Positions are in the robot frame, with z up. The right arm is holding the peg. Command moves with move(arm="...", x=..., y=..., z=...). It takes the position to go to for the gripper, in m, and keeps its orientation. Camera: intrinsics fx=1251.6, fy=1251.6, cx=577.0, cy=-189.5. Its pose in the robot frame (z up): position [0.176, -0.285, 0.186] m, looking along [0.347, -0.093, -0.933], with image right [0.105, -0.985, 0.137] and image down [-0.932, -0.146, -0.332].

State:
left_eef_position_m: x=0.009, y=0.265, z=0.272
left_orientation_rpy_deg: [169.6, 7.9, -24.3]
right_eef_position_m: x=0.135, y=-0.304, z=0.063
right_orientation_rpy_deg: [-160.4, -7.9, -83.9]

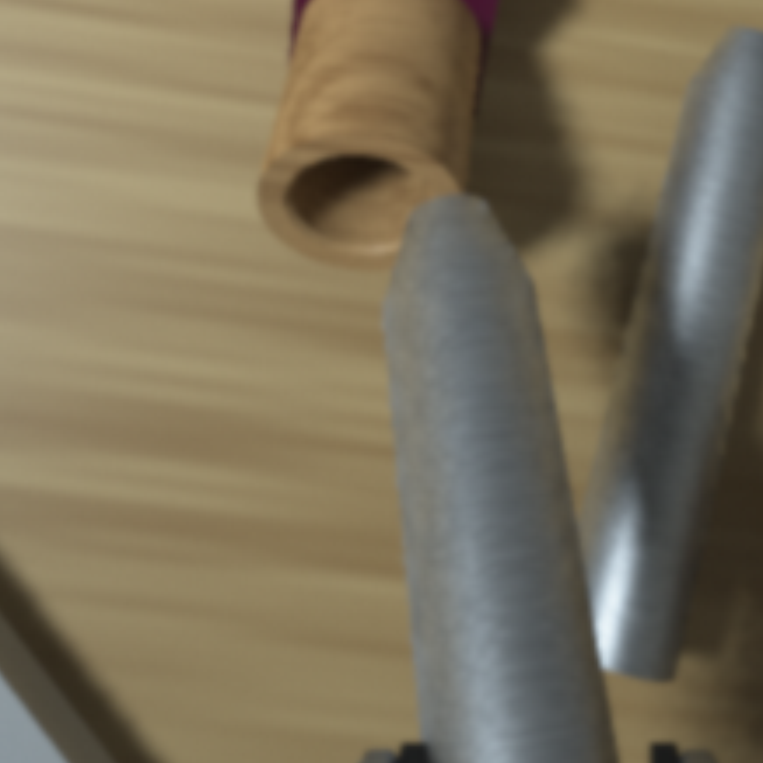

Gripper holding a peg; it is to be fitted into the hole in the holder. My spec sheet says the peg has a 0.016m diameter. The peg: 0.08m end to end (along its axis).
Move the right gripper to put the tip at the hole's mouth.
move(arm="right", x=0.135, y=-0.294, z=0.050)
